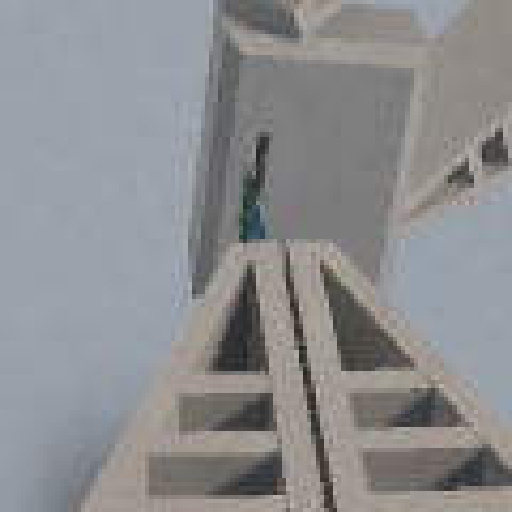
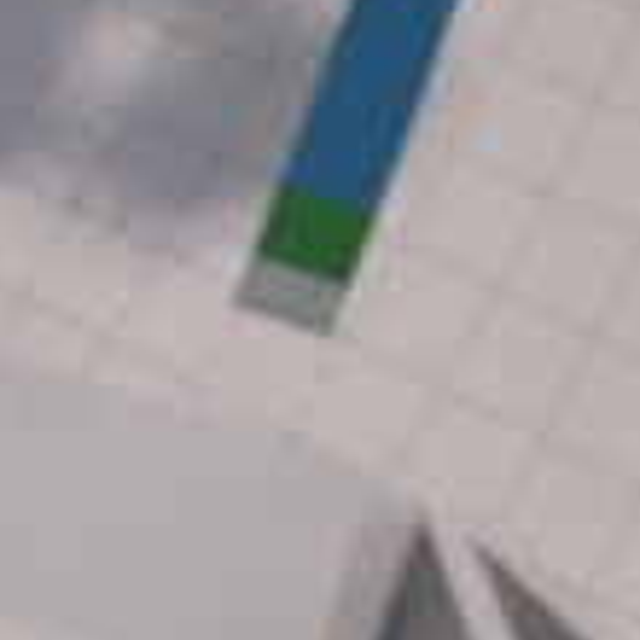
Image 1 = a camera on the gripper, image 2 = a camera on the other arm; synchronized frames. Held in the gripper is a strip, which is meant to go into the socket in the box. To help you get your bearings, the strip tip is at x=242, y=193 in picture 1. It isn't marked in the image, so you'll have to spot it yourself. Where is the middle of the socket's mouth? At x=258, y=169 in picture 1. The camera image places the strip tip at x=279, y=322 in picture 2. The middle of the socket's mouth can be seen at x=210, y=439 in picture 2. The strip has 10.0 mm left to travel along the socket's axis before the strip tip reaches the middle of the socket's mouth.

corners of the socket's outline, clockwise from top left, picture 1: x=258, y=136, x=267, y=137, x=258, y=200, x=250, y=200
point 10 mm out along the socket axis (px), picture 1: x=266, y=205
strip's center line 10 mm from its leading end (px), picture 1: x=249, y=226
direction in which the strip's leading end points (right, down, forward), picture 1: [-0.04, -0.35, 0.94]
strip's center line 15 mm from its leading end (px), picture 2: x=351, y=137
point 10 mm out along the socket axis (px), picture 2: x=250, y=308
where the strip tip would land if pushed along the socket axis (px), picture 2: x=240, y=452
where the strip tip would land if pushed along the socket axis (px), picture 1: x=235, y=156
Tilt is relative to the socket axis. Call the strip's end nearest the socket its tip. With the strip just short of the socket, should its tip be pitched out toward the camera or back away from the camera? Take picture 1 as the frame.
Out toward the camera
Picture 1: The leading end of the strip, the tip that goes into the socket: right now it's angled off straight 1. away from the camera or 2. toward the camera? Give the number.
1
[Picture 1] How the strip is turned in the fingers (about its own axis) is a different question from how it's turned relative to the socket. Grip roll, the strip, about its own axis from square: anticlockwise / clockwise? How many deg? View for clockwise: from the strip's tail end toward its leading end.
5° clockwise
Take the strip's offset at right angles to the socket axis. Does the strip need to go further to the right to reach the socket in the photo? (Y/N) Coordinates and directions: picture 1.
Y
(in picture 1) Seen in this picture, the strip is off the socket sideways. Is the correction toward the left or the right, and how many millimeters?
Toward the right, 2.5 mm
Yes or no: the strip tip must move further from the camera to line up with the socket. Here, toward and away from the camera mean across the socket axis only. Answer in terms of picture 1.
yes
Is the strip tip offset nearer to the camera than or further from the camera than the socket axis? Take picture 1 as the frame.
nearer
